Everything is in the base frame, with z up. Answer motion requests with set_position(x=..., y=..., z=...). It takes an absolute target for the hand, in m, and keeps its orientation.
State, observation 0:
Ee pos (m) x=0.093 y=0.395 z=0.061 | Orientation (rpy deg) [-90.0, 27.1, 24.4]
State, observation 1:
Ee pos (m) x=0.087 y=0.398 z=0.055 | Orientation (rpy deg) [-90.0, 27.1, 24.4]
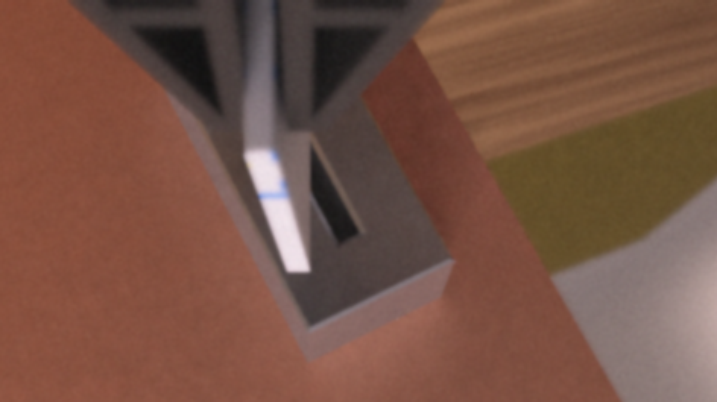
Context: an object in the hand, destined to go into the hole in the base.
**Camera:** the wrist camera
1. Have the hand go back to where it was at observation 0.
set_position(x=0.093, y=0.395, z=0.061)

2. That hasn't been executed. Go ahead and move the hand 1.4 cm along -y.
set_position(x=0.087, y=0.384, z=0.055)

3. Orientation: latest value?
[-90.0, 27.1, 24.4]
